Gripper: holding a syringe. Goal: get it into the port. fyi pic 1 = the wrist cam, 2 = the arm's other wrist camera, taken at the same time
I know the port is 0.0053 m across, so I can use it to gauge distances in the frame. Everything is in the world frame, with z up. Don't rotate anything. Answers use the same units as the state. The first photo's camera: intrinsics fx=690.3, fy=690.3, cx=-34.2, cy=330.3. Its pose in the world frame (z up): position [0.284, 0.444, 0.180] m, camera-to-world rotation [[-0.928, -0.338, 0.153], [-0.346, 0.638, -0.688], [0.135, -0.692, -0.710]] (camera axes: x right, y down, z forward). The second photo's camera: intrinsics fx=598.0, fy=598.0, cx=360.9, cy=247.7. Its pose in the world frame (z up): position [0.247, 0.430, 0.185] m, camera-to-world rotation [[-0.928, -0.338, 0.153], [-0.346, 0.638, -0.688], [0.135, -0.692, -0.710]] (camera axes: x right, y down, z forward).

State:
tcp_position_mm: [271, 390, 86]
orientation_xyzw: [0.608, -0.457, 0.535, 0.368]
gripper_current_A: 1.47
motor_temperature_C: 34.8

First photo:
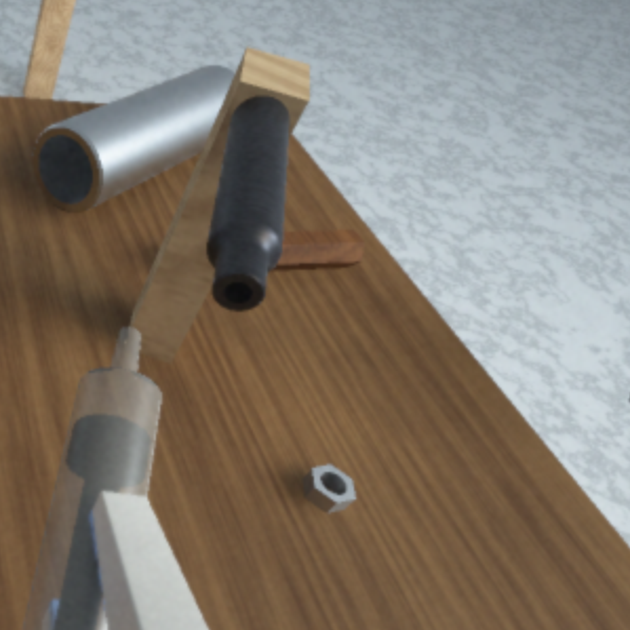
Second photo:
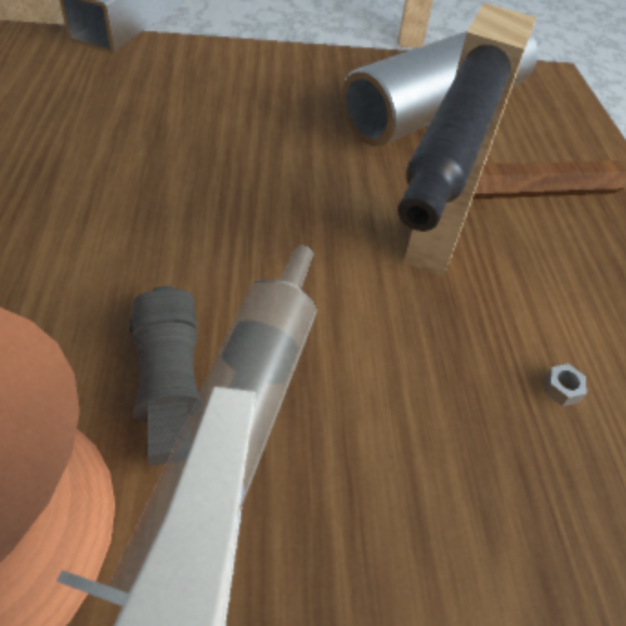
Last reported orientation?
[0.608, -0.457, 0.535, 0.368]
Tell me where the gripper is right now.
[271, 390, 86]
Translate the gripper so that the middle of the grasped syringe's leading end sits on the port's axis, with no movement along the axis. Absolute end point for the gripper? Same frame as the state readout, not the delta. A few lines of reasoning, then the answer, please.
Now at [271, 390, 86]
Move by [-18, 0, -1]
x: 271 - 18 = 253
y: 390 + 0 = 390
z: 86 - 1 = 85
Answer: [253, 390, 85]
